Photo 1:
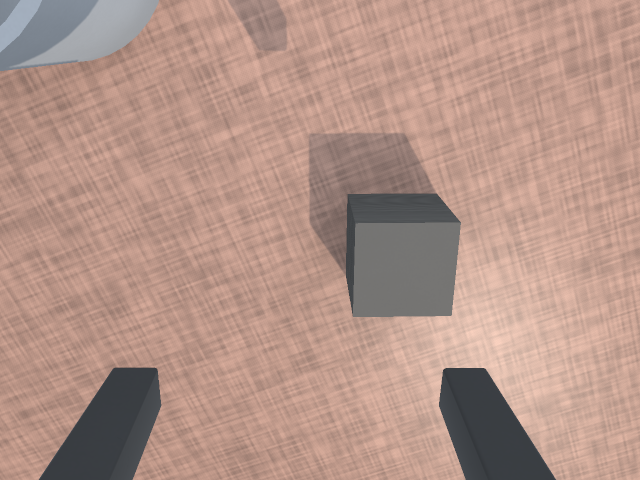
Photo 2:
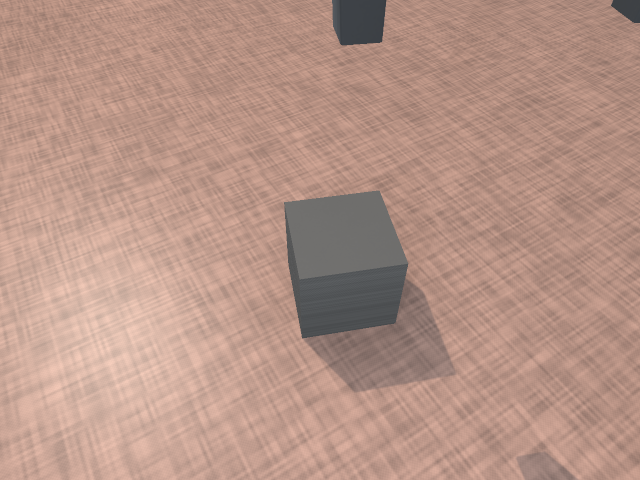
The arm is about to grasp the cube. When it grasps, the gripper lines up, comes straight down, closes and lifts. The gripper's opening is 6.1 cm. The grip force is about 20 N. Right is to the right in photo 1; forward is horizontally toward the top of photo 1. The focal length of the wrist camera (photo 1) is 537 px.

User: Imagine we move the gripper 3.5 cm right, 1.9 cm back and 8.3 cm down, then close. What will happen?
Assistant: It's held firmly, and lifts cleanly.
